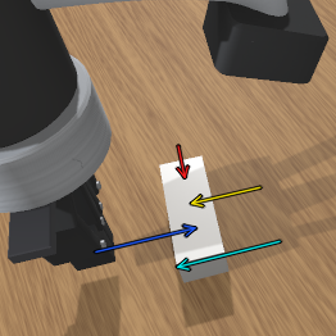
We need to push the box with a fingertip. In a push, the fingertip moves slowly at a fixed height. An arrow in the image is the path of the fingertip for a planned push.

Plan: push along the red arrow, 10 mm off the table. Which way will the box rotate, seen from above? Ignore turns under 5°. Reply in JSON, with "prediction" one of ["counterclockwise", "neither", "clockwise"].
{"prediction": "neither"}
